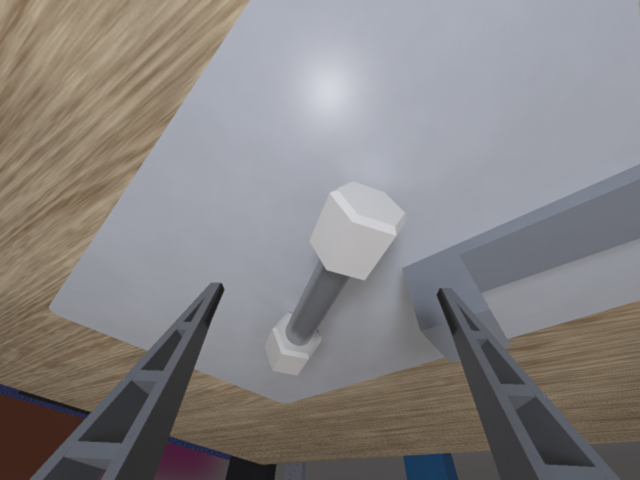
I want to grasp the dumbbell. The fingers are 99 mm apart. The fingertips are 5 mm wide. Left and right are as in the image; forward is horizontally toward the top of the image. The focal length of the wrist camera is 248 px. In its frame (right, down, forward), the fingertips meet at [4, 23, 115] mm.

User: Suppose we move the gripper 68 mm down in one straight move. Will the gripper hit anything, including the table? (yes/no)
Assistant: yes

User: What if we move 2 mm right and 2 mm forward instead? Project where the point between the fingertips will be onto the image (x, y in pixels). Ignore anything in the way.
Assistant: [332, 286]

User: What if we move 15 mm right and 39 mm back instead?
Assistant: [354, 334]
